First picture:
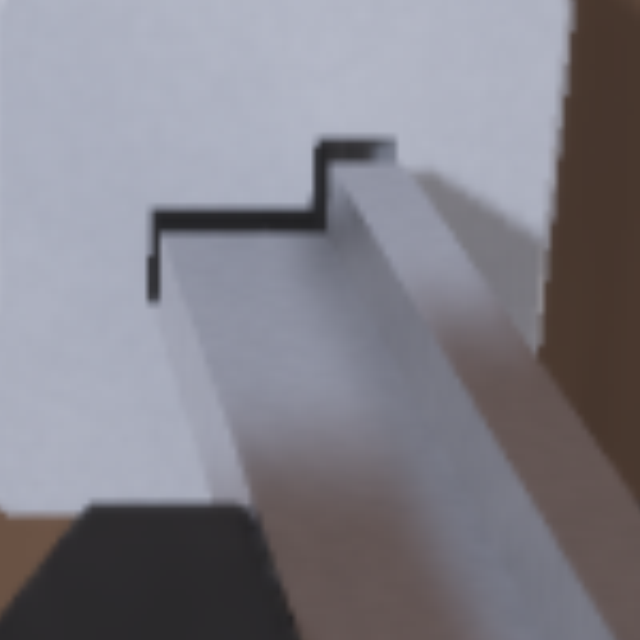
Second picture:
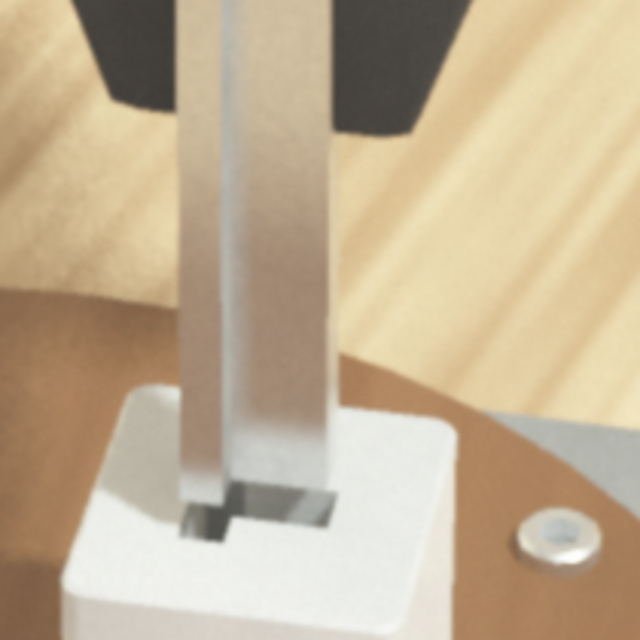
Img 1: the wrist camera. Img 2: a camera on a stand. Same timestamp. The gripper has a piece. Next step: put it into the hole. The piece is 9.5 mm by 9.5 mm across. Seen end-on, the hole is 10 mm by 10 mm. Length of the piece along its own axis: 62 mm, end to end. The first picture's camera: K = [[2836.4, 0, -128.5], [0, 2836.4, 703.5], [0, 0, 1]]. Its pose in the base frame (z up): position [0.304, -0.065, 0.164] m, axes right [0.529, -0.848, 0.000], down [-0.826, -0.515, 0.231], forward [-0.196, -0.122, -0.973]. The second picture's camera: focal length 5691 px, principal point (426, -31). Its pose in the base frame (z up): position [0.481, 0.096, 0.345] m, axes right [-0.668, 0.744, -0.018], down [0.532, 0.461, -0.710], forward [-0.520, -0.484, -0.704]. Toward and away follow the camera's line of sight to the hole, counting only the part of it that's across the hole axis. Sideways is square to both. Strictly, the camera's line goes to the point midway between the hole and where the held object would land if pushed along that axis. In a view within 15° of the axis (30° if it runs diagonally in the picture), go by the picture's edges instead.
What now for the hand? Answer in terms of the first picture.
It's lined up and straight, so push it straight in.
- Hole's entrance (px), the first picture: (268, 256)
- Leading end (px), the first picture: (276, 278)
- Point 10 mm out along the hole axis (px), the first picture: (301, 328)
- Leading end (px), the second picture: (263, 465)
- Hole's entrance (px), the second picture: (262, 501)
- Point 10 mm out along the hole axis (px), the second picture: (262, 386)
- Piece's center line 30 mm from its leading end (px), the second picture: (263, 104)
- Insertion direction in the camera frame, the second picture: [-0.02, 0.83, 0.55]
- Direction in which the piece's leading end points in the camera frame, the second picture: [-0.02, 0.83, 0.55]
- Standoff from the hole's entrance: 3.1 mm
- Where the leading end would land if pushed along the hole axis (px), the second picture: (263, 501)
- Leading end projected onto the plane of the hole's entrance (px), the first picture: (267, 257)

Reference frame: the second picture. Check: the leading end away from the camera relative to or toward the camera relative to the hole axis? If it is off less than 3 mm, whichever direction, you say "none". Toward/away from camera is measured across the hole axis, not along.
none
